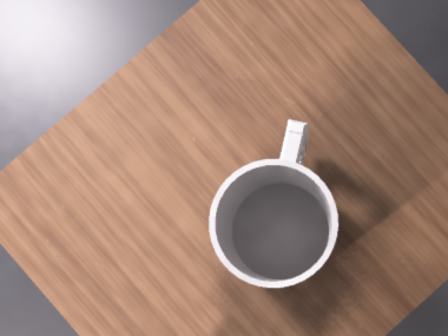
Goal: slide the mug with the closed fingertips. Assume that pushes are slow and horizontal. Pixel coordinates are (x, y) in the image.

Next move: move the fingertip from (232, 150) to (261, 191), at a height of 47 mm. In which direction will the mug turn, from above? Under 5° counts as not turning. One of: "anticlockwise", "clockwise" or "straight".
straight

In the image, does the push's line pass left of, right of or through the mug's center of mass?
Through it
